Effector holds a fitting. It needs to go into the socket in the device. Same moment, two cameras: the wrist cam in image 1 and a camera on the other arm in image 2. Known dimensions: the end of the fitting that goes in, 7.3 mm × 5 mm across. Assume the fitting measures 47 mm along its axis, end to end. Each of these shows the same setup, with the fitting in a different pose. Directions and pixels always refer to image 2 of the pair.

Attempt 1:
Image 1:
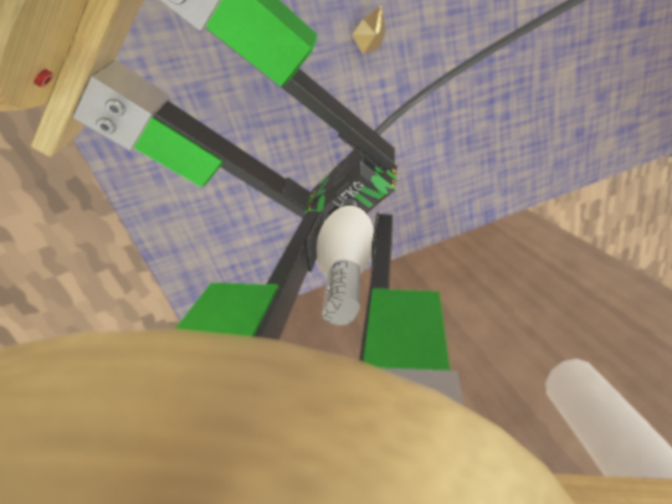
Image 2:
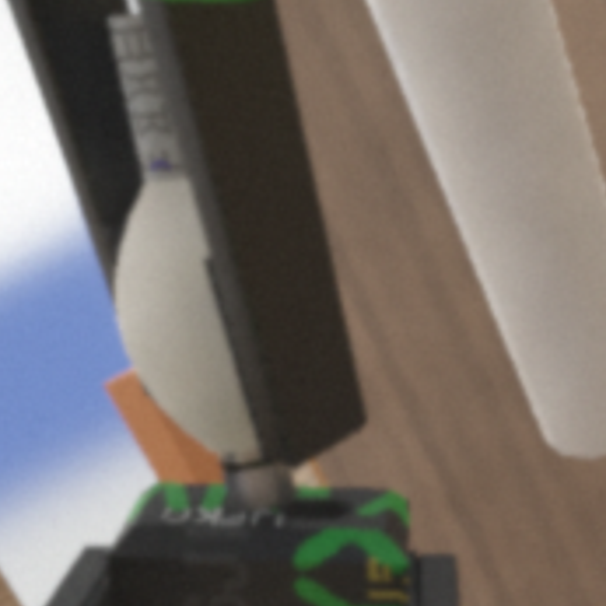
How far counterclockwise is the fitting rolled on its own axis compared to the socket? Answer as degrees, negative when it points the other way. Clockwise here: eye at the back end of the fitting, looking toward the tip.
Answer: 17

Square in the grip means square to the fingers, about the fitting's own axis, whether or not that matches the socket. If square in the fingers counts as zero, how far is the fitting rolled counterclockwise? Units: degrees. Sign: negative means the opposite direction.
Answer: -25

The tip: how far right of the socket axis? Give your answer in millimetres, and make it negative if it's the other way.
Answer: -5.5

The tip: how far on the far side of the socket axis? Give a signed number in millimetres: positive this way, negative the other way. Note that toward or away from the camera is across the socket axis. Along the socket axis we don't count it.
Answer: 0.6
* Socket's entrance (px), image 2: [315, 507]
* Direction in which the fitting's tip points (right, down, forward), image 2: [0.12, 0.88, 0.46]

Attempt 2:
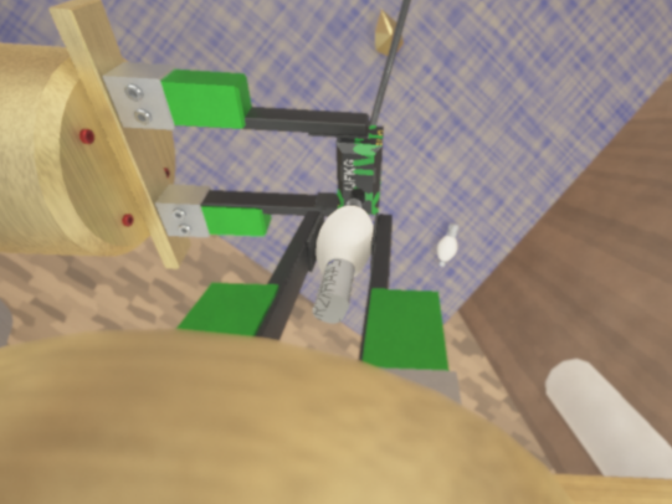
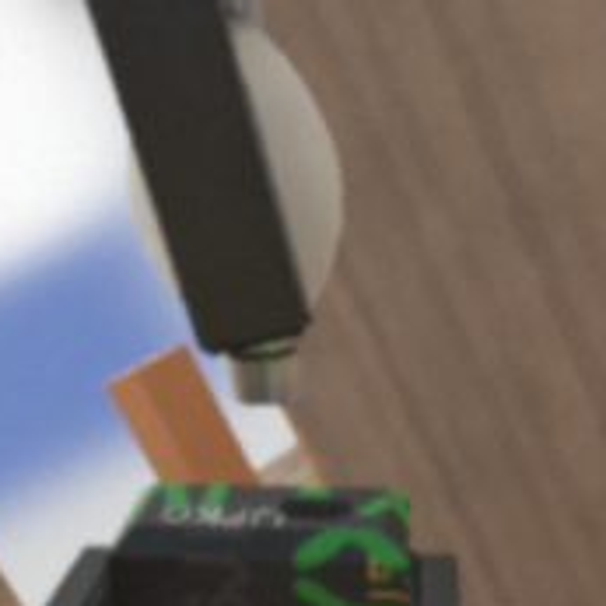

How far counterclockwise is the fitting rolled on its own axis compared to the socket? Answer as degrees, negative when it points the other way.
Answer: -19

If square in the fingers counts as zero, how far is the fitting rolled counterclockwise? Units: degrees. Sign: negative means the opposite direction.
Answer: -21

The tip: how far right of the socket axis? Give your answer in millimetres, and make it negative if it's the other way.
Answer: -4.6
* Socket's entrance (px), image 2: [315, 507]
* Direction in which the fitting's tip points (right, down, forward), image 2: [0.10, 0.88, 0.46]

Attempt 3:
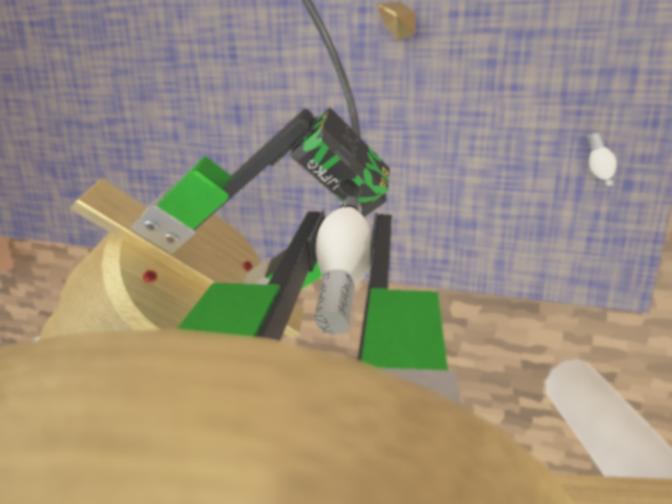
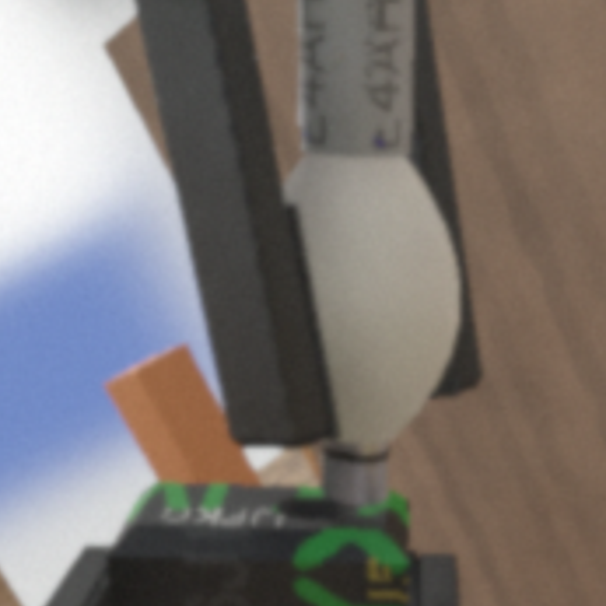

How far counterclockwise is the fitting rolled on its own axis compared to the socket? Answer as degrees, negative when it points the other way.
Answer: -26

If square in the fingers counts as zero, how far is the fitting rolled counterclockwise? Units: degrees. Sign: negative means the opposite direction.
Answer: 15

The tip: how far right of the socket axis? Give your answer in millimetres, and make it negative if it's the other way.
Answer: 4.1

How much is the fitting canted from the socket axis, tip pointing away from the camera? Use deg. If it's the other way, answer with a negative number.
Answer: 0

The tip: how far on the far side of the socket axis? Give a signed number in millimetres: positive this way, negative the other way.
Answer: -2.7
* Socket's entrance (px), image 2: [315, 507]
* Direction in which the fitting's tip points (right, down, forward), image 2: [-0.03, 0.89, 0.46]

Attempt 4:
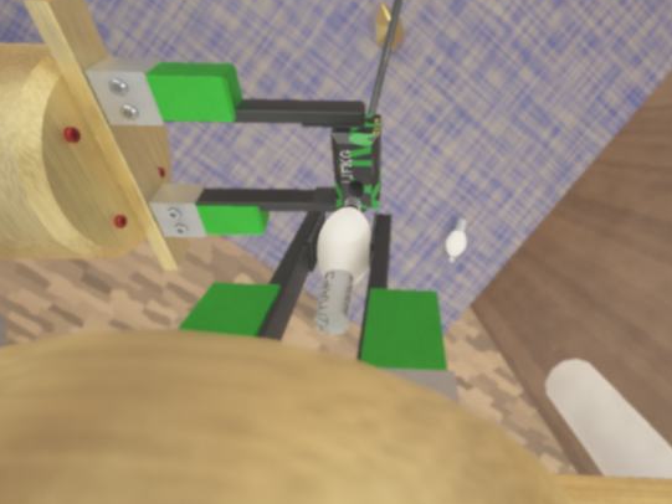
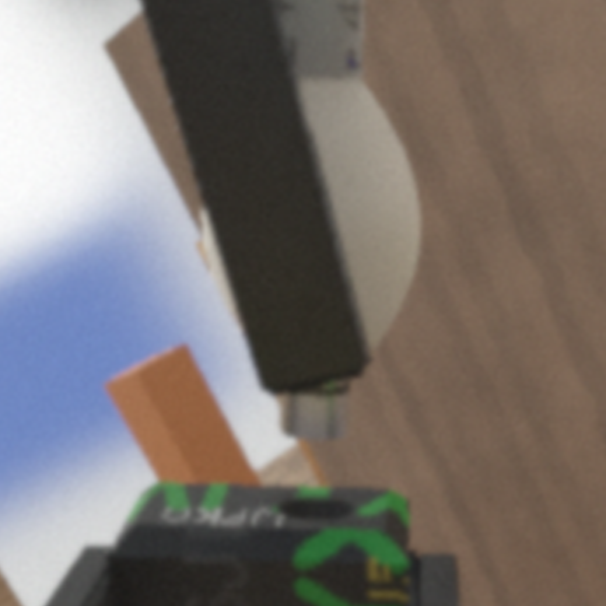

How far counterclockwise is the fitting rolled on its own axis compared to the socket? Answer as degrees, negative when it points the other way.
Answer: 0

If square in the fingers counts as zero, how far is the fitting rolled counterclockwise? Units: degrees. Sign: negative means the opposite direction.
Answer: 0

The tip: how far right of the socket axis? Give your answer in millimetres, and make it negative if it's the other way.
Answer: 0.0

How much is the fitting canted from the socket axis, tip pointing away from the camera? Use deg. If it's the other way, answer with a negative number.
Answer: 0

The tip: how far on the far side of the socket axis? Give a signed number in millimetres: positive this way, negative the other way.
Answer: 0.0
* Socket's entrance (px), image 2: [315, 507]
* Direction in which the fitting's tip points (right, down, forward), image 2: [-0.03, 0.89, 0.46]

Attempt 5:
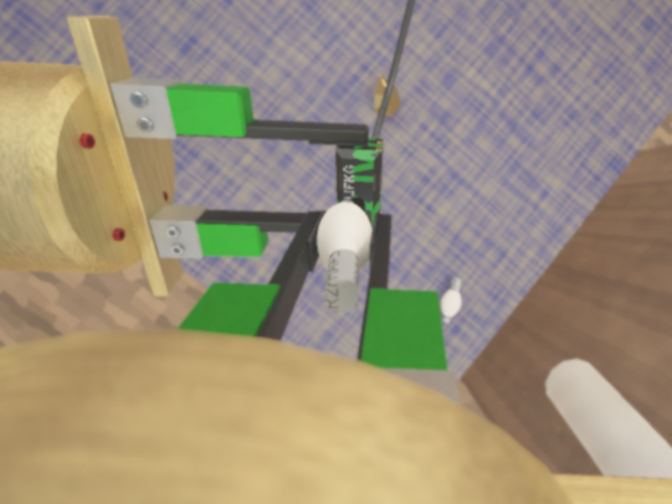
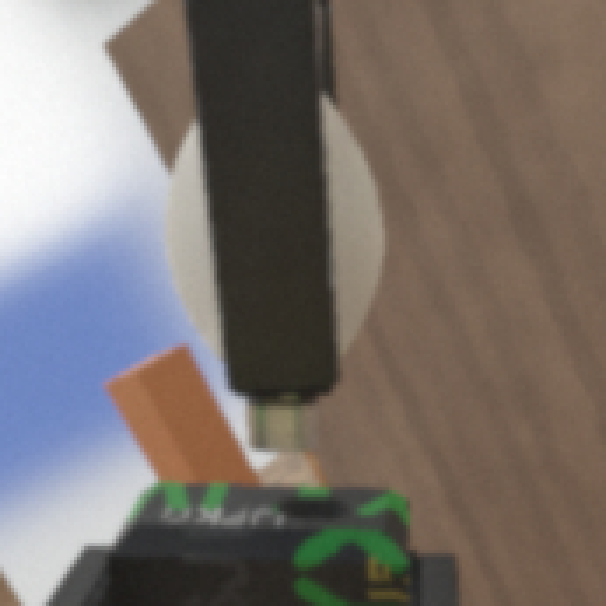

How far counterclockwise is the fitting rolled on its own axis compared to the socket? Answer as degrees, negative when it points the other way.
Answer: 1

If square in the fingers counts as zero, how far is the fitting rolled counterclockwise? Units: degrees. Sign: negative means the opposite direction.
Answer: 0

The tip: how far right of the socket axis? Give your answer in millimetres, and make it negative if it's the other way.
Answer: -3.2

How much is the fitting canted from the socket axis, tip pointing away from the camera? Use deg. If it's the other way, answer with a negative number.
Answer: -6

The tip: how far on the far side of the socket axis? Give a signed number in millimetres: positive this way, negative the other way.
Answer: -2.2
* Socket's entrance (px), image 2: [315, 507]
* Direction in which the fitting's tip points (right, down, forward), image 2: [0.00, 0.93, 0.37]

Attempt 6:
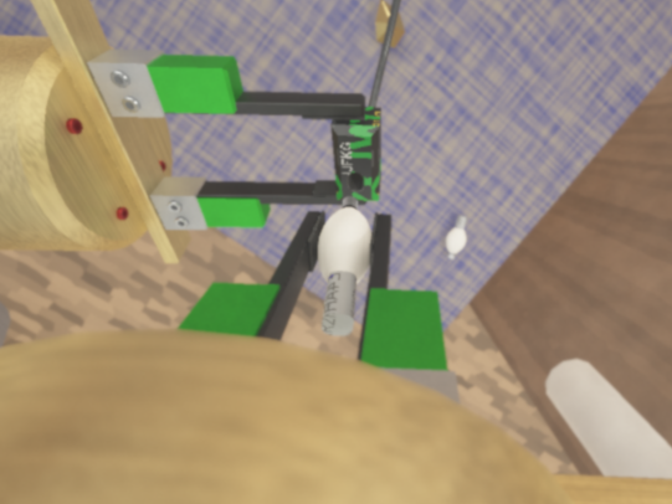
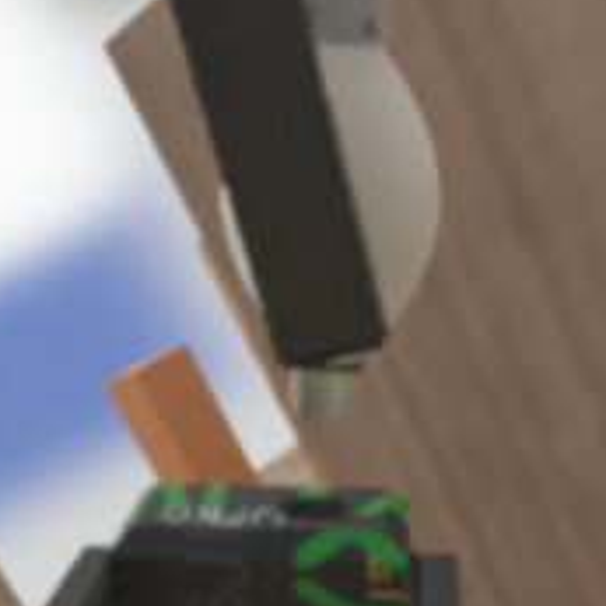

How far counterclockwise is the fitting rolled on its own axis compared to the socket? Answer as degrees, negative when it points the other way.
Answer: -10

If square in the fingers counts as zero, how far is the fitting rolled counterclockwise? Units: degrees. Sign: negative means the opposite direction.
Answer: -10

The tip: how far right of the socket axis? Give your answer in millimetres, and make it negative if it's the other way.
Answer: 1.3

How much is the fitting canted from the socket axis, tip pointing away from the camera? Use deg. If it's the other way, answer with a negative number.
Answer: -3

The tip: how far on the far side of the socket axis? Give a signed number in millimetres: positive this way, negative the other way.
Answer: -1.0
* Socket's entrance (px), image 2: [315, 507]
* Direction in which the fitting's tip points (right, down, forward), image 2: [-0.04, 0.91, 0.41]
